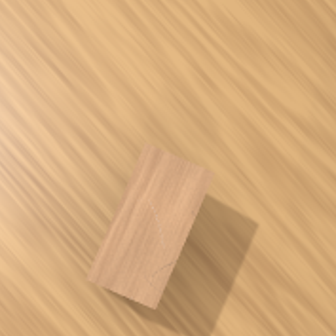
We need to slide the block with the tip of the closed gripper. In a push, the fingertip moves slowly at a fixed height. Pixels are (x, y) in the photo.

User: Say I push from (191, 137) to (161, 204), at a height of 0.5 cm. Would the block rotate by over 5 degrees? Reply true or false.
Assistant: false

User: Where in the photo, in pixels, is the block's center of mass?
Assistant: (149, 231)

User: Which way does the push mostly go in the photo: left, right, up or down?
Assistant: down
